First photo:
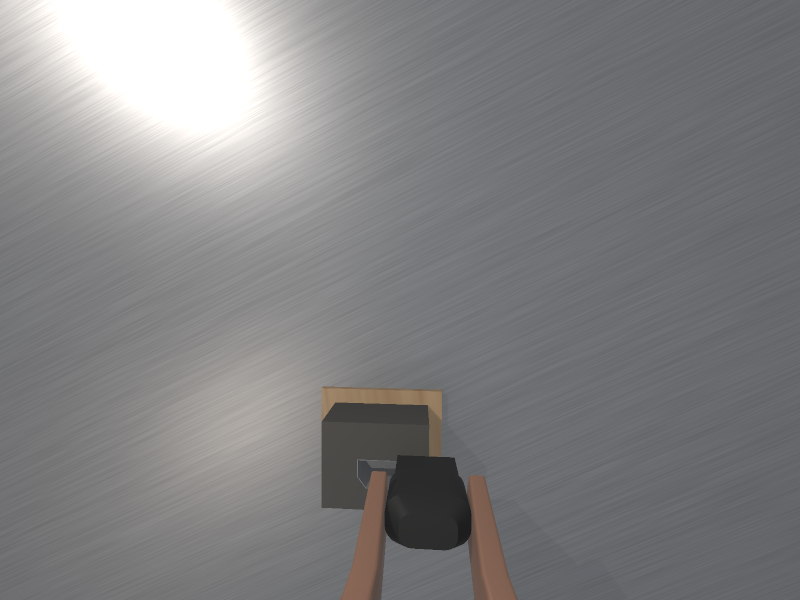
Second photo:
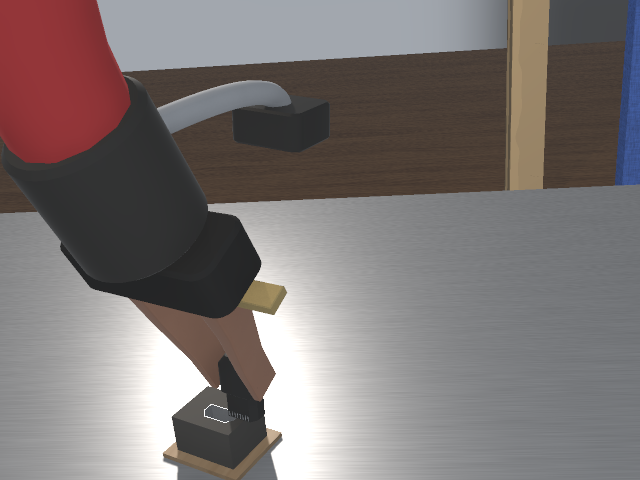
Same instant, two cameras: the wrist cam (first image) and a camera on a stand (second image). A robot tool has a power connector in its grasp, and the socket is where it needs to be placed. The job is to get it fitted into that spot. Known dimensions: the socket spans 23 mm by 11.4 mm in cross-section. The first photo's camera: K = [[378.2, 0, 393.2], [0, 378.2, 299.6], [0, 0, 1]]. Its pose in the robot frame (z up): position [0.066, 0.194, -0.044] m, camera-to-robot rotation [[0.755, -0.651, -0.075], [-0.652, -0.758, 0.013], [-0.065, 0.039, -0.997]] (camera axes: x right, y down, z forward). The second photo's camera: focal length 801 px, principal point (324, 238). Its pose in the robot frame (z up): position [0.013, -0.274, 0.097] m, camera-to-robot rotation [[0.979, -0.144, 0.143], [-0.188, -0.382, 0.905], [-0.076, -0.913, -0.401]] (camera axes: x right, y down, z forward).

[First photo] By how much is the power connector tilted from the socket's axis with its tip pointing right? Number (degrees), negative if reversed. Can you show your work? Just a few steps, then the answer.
Tip at (425, 469)
30 mm back along its center line: (427, 510)
If it were straight, that would be at (427, 515)
The difference has a component of 0.6 px left
At about 3.14 px/mm, that's 0.6 / 3.14 = 0.2 mm
Its rear end leans asin(0.2 / 30) = 0° that way
Answer: 0

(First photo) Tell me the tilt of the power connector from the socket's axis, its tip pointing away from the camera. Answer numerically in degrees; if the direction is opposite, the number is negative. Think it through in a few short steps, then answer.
If it were straight, the power connector would be seen about 26° from end-on
It's seen about 23° from end-on
Its rear end leans 26 - 23 = 3° closer to the camera, so its tip points farther from the camera
Answer: 3

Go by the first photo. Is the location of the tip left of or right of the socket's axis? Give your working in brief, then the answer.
Tip at (425, 469), socket at (385, 474)
Gap along the axis ≈ 2.0 mm
Pushed straight in, it lands at (425, 467)
Its miss has a component of 39.3 px right
Scale that way ≈ 2.47 px/mm
Offset = 39.3 / 2.47 = 15.9 mm
Answer: Right

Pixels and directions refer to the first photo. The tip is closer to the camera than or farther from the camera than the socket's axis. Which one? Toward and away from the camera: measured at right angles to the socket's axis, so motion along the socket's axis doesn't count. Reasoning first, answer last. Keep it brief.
The first photo: tip at (425, 469), socket at (385, 474)
The second photo: tip at (244, 414), socket at (220, 414)
Let g be the gap along the axis, d the offset away from the first photo's camera, and s the offset to the right in the first photo
s ≈ 15.9 mm
In the first photo it looks -4.6 mm out along the axis: 0.46 g + 0.88 d - 0.09 s = -4.6
In the second photo it looks -3.0 mm out along the axis: 0.82 g - 0.4 d - 0.41 s = -3.0
Solving: g = 2.0 mm, d = -4.7 mm
Answer: Closer

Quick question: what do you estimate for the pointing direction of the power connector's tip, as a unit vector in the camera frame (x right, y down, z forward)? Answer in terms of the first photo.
[0.07, 0.01, 1.00]

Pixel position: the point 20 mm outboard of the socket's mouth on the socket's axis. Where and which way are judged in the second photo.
(216, 386)

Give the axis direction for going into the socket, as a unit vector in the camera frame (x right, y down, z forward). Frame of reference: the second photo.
[0.08, 0.91, 0.40]

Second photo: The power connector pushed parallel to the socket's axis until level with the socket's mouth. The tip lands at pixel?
(245, 417)
